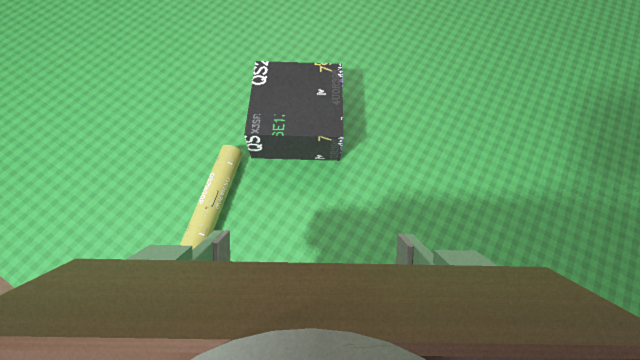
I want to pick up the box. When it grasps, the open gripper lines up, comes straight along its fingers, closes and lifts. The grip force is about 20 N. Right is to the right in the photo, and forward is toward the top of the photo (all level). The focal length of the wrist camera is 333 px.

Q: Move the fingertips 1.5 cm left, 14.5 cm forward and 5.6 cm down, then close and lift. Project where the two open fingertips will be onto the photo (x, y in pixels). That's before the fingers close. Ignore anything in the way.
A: [249, 97] and [343, 100]

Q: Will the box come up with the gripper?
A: Yes

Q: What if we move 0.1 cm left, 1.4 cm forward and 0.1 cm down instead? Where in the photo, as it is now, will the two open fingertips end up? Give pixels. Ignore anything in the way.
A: [231, 223] and [389, 226]

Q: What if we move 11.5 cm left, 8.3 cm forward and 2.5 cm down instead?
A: [74, 135] and [195, 138]
